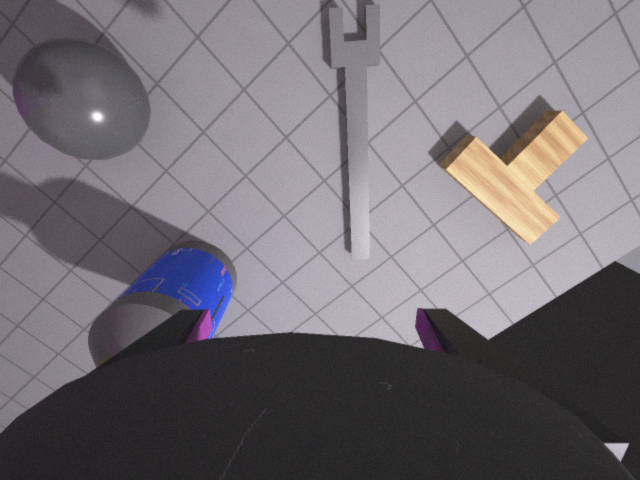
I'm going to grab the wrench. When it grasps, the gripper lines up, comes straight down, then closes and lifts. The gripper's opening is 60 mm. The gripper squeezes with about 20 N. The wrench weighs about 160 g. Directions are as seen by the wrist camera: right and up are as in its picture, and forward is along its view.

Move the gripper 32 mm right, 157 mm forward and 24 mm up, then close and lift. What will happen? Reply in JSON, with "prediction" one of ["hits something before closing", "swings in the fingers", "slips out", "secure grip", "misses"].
{"prediction": "secure grip"}

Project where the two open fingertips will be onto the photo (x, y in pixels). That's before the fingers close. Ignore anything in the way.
[320, 238] and [399, 238]

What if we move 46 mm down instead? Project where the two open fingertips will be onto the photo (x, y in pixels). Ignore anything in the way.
[211, 473] and [415, 472]

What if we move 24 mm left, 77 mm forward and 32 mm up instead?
[212, 222] and [326, 221]
